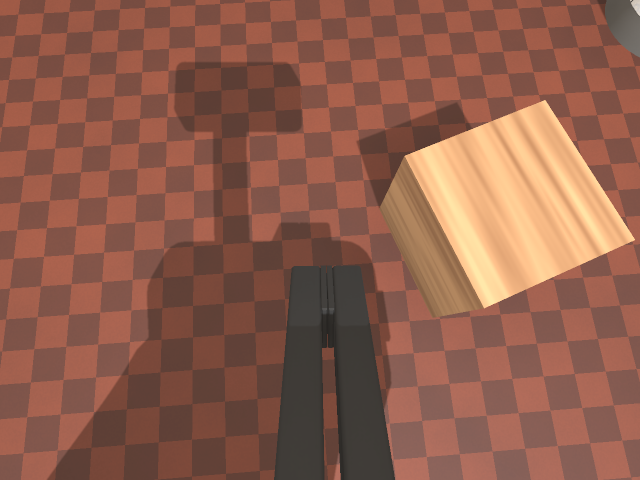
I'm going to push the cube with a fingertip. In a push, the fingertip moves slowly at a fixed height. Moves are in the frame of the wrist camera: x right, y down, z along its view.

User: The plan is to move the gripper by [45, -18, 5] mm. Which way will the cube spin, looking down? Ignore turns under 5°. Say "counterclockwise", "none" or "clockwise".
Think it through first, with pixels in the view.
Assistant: The push goes from [326, 283] to [457, 228].
In the view, it goes mostly right.
The center of mass is at [482, 221]. Projected to the push's height, it's at [497, 210].
The push's line passes through the center of mass.
Pushing right, through the center of mass, slides it with almost no turn.
Answer: none

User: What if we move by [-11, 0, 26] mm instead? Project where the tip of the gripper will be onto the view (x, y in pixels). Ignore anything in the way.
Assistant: [296, 276]

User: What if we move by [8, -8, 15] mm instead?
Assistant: [346, 258]

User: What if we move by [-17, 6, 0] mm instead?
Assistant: [274, 302]

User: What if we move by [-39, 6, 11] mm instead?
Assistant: [216, 297]

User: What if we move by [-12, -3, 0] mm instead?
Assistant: [289, 274]

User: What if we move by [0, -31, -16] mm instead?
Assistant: [326, 183]

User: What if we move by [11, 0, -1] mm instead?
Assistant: [360, 284]

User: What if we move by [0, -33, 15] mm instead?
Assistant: [326, 190]
